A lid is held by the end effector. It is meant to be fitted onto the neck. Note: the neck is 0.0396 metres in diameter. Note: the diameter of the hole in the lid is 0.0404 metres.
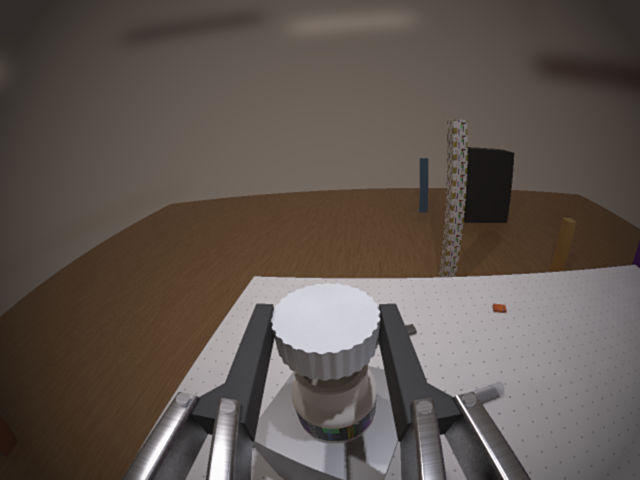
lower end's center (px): (327, 340)
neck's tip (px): (330, 363)
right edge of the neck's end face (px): (366, 358)
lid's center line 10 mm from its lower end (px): (326, 324)
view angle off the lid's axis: 45°
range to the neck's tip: 14.5 cm
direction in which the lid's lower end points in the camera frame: [0.06, 0.91, 0.42]
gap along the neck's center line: 22 mm
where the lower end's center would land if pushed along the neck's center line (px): (331, 369)
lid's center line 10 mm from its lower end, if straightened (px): (325, 324)
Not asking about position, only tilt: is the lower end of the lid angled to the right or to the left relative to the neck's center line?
left
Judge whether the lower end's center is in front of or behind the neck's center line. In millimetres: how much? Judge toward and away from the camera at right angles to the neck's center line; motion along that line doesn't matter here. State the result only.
4 mm in front
